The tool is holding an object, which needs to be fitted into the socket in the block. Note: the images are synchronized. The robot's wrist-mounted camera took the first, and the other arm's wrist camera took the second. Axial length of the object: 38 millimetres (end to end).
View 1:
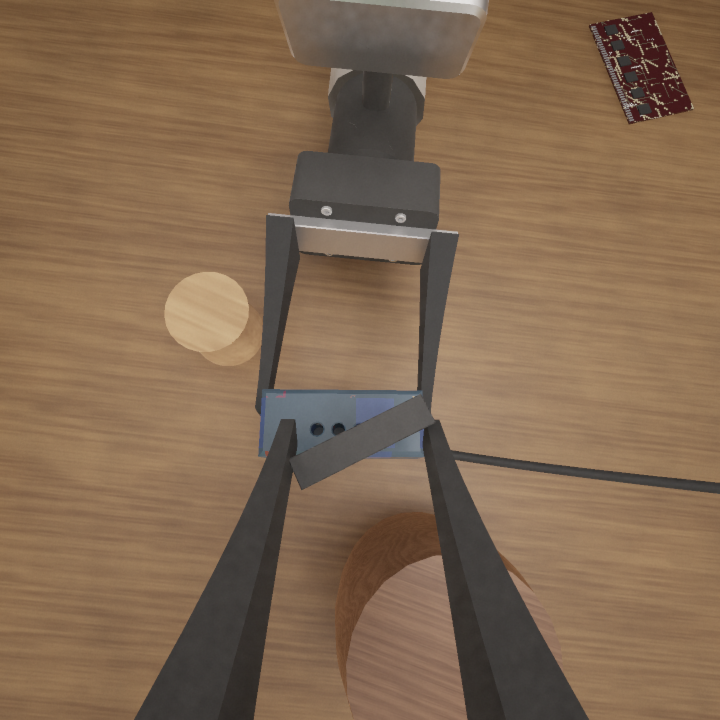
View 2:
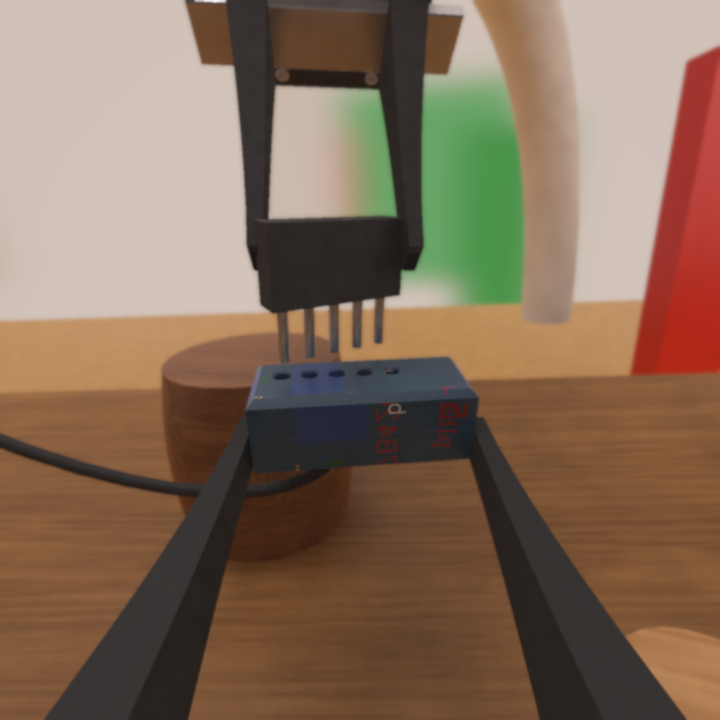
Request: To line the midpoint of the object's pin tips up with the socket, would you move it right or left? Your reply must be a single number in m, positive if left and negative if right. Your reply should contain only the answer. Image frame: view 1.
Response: 0.0004

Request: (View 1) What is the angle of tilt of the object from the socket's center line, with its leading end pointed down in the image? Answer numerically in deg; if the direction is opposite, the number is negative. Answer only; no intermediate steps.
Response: -1

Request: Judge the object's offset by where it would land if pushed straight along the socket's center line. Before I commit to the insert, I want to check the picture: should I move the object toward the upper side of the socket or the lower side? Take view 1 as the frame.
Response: Move it toward the upper side in the picture.

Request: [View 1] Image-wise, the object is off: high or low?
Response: Low

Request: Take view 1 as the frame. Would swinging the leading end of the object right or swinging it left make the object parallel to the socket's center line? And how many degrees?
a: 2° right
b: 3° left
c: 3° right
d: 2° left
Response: d

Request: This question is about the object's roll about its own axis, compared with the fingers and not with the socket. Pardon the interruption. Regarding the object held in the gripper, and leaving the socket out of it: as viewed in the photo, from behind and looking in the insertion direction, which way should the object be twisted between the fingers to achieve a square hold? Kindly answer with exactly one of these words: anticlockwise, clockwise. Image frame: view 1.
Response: clockwise

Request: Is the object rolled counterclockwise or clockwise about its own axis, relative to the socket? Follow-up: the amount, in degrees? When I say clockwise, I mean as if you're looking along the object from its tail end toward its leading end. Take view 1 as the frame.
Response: 26° counterclockwise

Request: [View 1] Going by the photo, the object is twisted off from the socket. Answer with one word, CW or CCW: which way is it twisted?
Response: CCW
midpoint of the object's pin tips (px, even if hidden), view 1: (361, 446)
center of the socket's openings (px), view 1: (359, 429)
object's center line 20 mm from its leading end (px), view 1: (362, 443)
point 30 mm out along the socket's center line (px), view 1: (363, 419)
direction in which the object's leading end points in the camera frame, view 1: [-0.01, 0.23, 0.97]
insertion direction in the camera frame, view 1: [-0.03, 0.26, 0.97]
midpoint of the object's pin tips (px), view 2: (334, 351)
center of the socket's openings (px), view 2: (337, 373)
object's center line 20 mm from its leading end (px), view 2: (333, 285)
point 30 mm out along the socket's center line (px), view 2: (333, 271)
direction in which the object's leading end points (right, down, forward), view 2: [-0.02, 0.92, 0.39]
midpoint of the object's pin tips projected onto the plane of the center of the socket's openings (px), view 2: (334, 363)
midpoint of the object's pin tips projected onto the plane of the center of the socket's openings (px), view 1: (361, 446)

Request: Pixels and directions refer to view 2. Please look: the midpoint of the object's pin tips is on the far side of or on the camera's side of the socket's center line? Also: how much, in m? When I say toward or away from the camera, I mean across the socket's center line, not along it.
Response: 0.0064 m to the far side
